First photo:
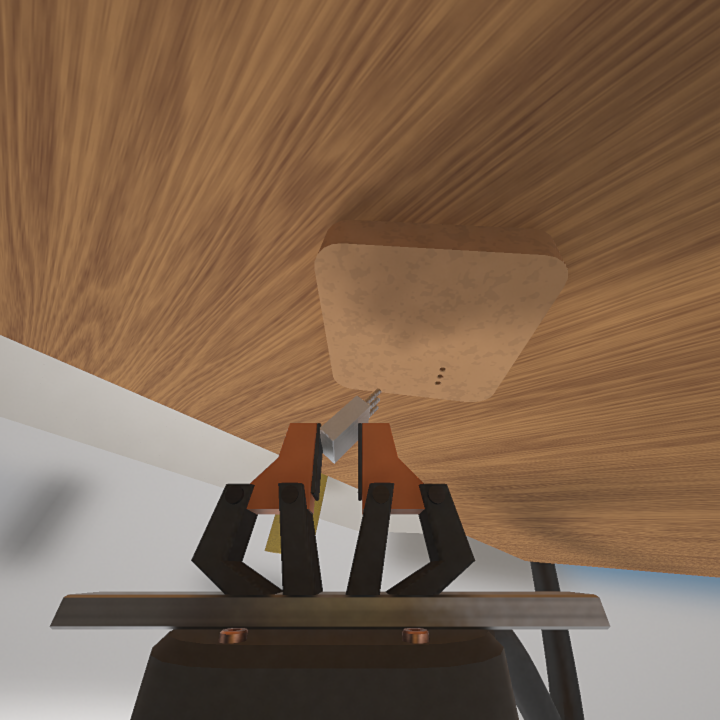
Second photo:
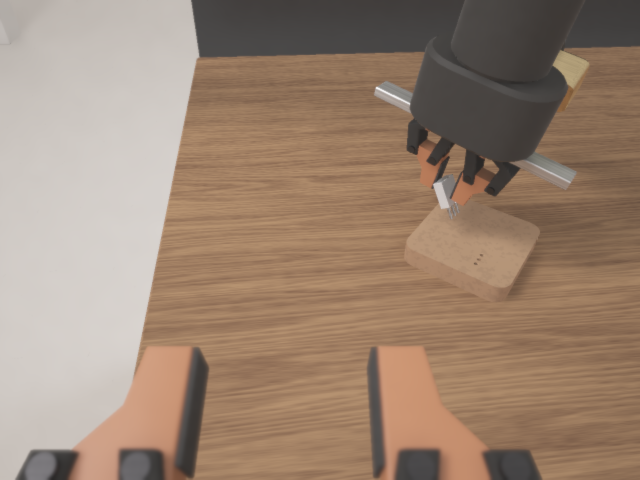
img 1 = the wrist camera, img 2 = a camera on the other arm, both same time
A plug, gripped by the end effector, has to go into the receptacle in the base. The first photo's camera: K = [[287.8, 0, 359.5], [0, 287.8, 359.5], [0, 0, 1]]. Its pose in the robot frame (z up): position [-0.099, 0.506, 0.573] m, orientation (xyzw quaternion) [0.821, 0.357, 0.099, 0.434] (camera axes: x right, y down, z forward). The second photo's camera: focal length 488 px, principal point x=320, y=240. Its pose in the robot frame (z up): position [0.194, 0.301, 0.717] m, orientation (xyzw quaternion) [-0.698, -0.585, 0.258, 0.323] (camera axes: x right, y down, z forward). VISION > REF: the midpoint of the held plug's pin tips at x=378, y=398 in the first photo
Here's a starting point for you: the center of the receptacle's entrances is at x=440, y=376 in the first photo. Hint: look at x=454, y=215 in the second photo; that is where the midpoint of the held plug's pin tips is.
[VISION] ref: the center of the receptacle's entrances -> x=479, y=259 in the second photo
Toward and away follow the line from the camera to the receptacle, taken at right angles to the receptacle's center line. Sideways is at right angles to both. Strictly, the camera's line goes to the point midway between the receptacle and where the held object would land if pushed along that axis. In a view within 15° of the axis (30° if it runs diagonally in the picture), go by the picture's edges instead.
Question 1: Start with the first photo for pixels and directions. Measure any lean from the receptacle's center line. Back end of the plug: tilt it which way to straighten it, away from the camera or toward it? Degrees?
Away from the camera, 11.0°
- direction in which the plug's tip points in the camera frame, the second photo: [0.37, 0.90, 0.24]
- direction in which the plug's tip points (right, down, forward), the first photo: [0.66, -0.53, 0.53]

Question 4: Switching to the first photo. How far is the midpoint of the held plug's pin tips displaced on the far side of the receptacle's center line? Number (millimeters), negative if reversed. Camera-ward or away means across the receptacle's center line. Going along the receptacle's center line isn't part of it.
-10.7

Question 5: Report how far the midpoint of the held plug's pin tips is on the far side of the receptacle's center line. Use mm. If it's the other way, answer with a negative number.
-10.7
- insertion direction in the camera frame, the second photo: [-0.02, 0.75, 0.66]
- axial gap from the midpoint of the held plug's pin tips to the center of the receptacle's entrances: 19.1 mm
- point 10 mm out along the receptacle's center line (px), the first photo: x=440, y=397

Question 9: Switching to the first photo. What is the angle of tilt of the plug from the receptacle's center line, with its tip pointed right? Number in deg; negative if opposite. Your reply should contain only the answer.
32.2

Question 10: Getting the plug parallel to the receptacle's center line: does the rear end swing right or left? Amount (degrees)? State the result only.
32.2° right
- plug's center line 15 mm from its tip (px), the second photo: x=448, y=194
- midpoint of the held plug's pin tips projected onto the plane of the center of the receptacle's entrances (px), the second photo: x=449, y=237
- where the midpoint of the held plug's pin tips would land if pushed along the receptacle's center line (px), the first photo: x=383, y=358
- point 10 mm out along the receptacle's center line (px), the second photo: x=482, y=247

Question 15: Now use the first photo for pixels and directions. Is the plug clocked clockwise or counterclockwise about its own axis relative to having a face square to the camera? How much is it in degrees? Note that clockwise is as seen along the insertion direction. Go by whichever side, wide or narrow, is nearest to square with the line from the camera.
20.8° counterclockwise
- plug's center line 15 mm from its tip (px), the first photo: x=350, y=425

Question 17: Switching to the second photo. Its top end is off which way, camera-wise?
Away from the camera.
